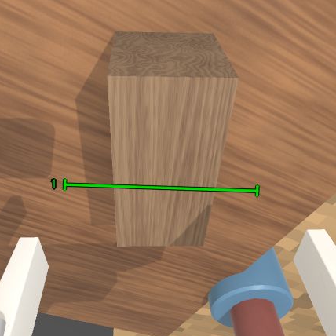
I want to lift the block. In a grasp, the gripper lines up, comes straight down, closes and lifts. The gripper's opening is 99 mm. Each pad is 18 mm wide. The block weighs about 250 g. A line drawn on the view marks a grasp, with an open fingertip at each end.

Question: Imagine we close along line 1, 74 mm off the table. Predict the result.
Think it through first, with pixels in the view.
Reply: Open fingertips: [64, 184] and [257, 190]
Way in: clear.
Between the pads: nothing. They close 10 mm short of it.
Answer: The fingers miss it, and close on air.
